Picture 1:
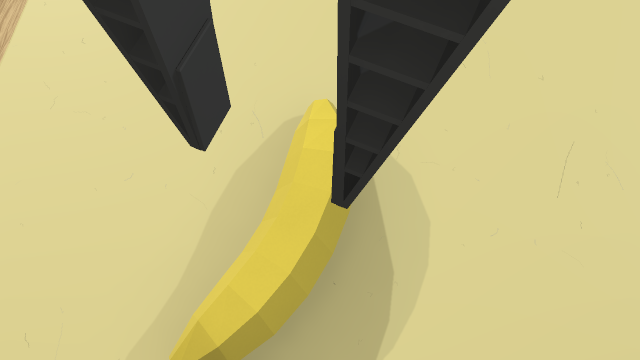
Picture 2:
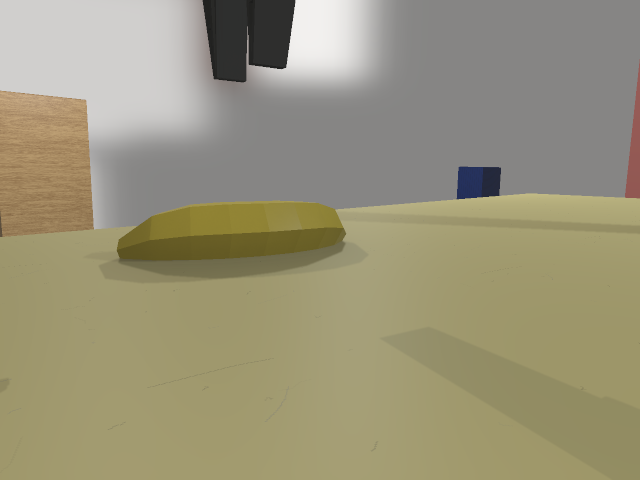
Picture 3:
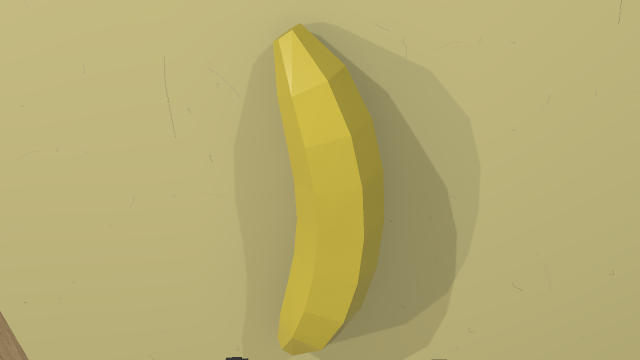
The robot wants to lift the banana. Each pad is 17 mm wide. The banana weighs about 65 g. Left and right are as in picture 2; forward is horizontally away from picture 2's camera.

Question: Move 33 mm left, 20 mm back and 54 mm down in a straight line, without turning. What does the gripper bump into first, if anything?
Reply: Nothing
